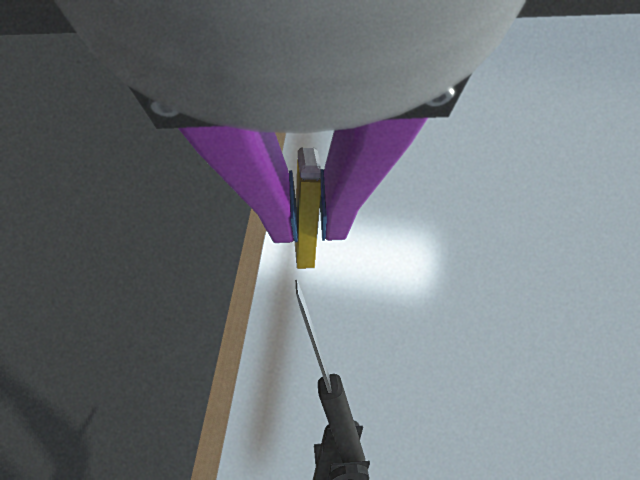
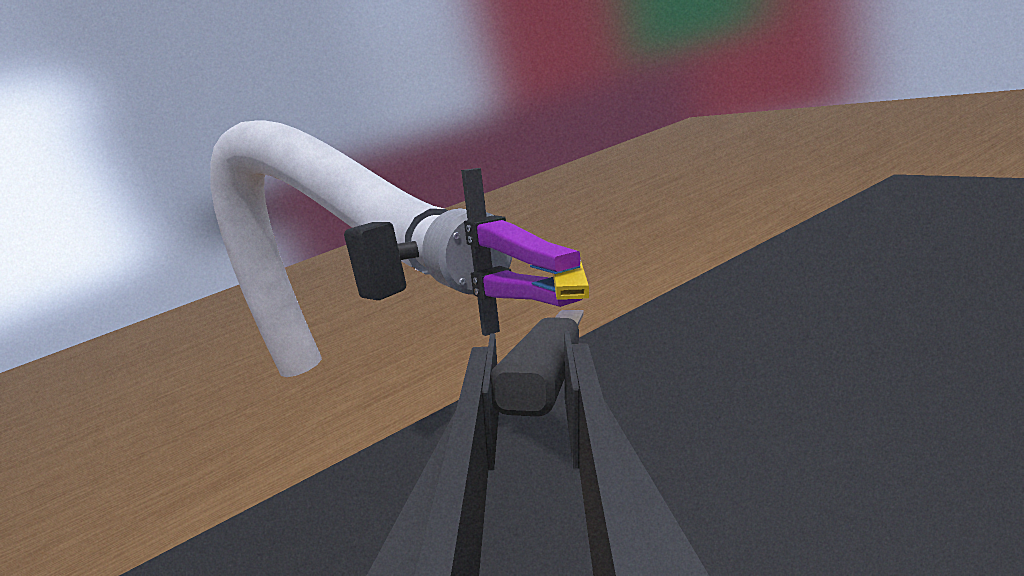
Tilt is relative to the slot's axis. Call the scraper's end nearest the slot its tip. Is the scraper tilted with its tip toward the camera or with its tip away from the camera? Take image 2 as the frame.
It's tilted 18° with its tip away from the camera.

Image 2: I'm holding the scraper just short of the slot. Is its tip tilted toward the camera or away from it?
Away from the camera.

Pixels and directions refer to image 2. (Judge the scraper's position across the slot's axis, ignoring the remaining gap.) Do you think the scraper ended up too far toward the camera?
No

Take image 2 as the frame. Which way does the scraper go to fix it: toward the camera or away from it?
Toward the camera, 2.7 mm.

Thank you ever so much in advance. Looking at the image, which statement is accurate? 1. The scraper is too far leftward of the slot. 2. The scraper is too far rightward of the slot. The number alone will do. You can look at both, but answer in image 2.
1

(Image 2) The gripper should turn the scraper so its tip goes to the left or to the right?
So the tip goes to the left.

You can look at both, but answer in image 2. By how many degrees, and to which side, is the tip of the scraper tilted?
6° to the right
